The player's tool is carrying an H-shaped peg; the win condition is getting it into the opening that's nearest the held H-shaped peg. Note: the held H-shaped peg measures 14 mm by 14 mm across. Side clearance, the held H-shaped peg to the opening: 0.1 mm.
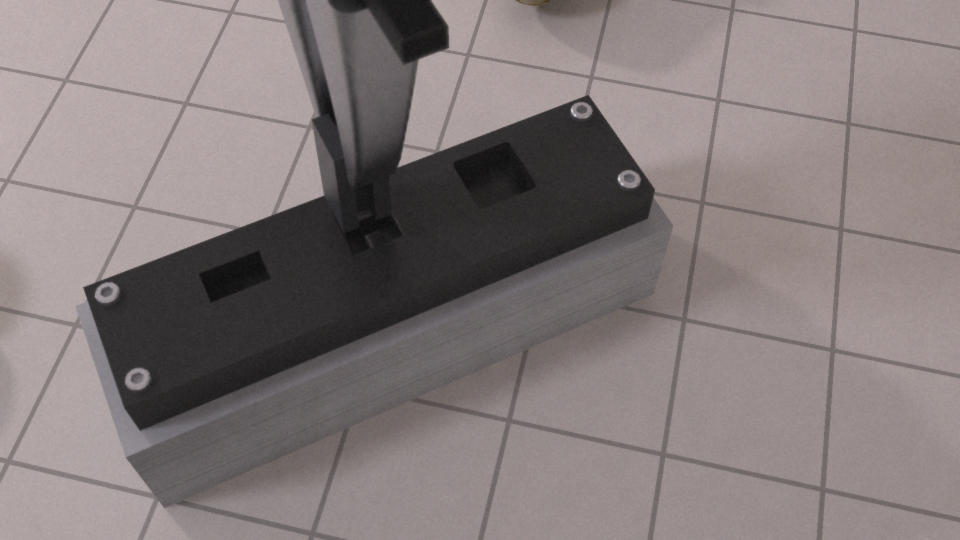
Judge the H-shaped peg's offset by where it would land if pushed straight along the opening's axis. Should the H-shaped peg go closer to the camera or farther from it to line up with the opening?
Closer
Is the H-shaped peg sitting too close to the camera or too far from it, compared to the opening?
Too far
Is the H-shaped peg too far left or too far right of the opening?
left
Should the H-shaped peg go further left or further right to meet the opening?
right
